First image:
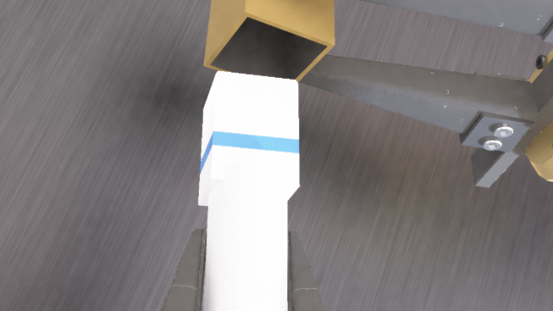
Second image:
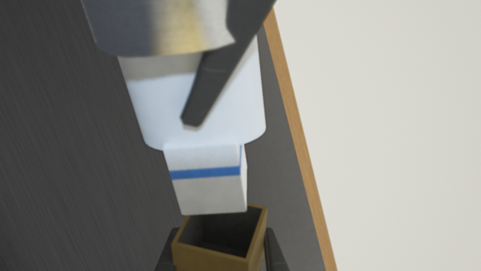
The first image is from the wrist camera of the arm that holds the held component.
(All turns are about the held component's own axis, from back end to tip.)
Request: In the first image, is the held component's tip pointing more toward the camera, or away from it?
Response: Away
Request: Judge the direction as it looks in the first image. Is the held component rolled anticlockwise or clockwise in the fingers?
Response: Clockwise
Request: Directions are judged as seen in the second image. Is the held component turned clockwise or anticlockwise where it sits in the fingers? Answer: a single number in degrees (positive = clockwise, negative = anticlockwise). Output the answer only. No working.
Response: 11
